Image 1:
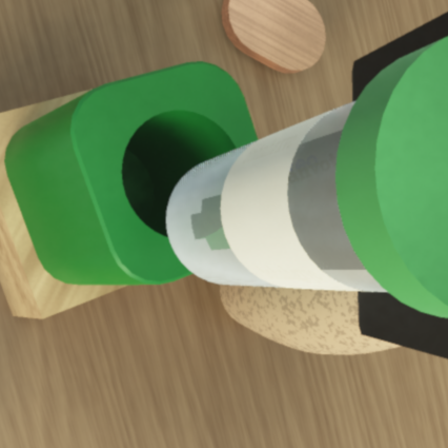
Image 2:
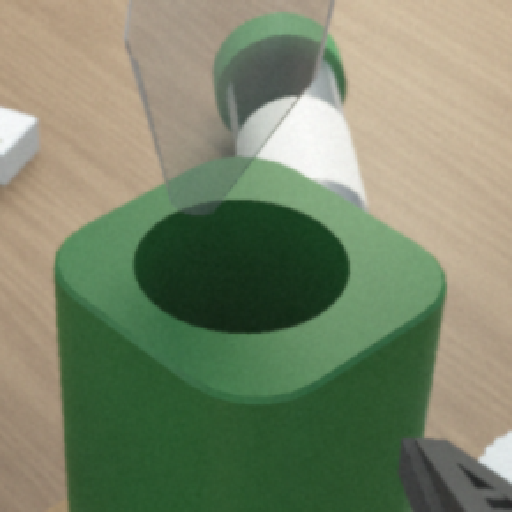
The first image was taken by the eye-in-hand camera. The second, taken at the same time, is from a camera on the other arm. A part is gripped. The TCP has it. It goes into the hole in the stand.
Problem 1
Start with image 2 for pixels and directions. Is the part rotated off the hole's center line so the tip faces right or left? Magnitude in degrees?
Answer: left, 8 deg
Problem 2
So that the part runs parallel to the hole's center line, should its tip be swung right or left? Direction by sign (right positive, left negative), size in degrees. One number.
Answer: 8
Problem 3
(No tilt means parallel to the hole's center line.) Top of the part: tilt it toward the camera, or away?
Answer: Toward
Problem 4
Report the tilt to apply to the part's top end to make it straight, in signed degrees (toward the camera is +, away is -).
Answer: +5°
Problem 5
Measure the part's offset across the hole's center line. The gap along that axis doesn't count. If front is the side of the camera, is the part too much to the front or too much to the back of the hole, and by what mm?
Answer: Too much to the back, 10.4 mm.
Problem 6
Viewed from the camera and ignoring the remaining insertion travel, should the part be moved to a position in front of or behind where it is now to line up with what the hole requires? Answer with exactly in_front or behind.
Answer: in_front
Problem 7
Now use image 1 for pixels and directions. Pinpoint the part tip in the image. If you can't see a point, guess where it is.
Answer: (199, 226)
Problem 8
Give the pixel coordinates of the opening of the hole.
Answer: (184, 175)
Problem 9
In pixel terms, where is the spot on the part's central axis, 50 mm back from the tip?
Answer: (267, 214)
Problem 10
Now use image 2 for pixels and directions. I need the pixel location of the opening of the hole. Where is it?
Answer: (241, 263)
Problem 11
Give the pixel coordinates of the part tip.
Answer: (193, 202)
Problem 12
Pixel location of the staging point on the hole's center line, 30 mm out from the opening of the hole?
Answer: (248, 84)
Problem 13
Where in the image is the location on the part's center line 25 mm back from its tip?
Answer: (222, 49)
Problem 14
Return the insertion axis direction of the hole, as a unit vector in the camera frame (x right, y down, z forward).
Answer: [0.00, 0.70, 0.71]
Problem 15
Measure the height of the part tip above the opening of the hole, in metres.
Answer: 0.0031 m
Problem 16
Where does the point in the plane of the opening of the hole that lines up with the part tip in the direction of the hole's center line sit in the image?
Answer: (193, 219)
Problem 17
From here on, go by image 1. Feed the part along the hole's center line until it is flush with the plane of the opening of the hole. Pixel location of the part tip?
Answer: (194, 226)
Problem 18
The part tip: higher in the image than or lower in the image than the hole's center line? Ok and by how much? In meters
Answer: lower, 0.0127 m
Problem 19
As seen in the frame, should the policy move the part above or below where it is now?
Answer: Above
